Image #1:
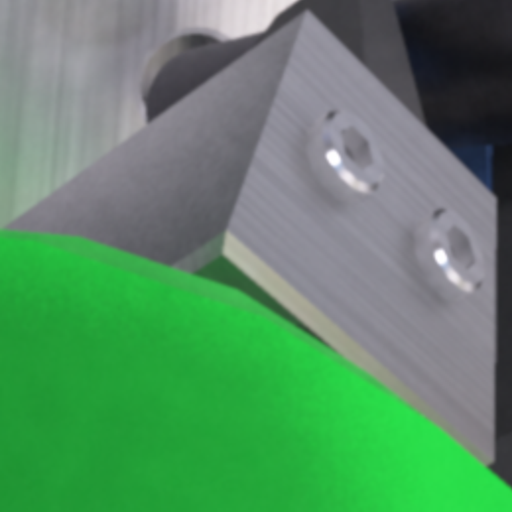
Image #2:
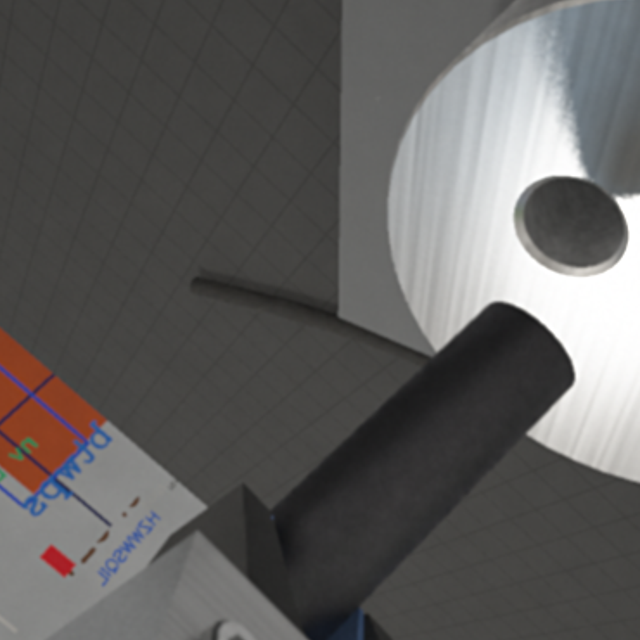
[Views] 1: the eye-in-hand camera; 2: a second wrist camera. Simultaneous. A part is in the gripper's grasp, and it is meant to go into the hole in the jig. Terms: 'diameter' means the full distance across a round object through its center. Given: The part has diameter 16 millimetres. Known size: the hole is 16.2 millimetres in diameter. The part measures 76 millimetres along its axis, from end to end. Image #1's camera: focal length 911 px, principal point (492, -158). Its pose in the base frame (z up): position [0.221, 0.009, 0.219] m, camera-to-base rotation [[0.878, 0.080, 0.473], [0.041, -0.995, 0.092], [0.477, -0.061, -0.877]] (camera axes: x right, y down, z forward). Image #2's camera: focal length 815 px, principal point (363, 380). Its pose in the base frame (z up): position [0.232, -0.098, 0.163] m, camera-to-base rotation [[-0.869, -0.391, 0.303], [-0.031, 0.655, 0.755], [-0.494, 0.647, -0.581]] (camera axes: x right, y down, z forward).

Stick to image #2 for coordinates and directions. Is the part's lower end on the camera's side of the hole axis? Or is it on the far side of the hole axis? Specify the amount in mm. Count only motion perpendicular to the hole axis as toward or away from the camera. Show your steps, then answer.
Image #2: tip at (528, 347), hole at (569, 228)
Image #1: tip at (201, 105), hole at (193, 83)
Let g be the gap along the axis, d the offset away from image #2's camera, and s the offset to the right in image #2
s ≈ 3.9 mm
In image #2 it looks 16.1 mm out along the axis: 0.61 g + 0.79 d - 0.02 s = 16.1
In image #1 it looks 1.5 mm across the axis (down is positive): -0.87 d + 0.49 s = 1.5
Solving: g = 25.9 mm, d = 0.5 mm
=> 0.5 mm to the far side

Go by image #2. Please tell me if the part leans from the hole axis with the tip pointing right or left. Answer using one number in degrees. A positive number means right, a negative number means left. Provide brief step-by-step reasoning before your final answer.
Tip at (528, 347)
30 mm back along its center line: (373, 499)
If it were straight, that would be at (429, 509)
The difference has a component of 53.7 px left
At about 8.37 px/mm, that's 53.7 / 8.37 = 6.4 mm
Its back end leans asin(6.4 / 30) = 12° that way, so its tip points right
=> 12

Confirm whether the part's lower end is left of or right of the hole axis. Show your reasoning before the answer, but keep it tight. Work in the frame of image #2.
Tip at (528, 347), hole at (569, 228)
Gap along the axis ≈ 25.6 mm
Pushed straight in, it lands at (590, 243)
Its miss has a component of 25.5 px right
Scale that way ≈ 6.53 px/mm
Offset = 25.5 / 6.53 = 3.9 mm
=> right

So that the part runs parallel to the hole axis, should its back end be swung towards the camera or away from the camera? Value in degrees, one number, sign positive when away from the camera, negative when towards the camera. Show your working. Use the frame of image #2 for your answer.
If it were straight, the part would be seen about 46° from end-on
It's seen about 64° from end-on
Its back end leans 64 - 46 = 18° away from the camera, so its tip points towards the camera
=> -18
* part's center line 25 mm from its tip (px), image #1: (298, 89)
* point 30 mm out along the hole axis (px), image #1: (234, 120)
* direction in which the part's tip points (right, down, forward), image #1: [-0.69, 0.27, 0.67]
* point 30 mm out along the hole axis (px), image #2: (491, 350)
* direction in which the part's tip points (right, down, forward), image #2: [0.70, -0.65, 0.28]
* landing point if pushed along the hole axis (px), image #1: (170, 76)
